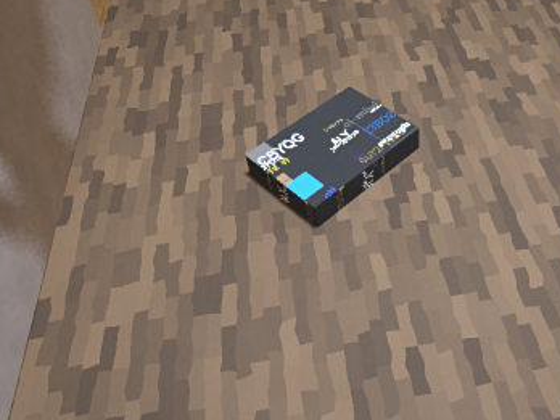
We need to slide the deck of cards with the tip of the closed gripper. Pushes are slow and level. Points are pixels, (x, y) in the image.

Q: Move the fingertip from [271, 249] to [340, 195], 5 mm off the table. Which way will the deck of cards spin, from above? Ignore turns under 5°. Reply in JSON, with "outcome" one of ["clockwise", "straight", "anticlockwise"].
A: {"outcome": "anticlockwise"}
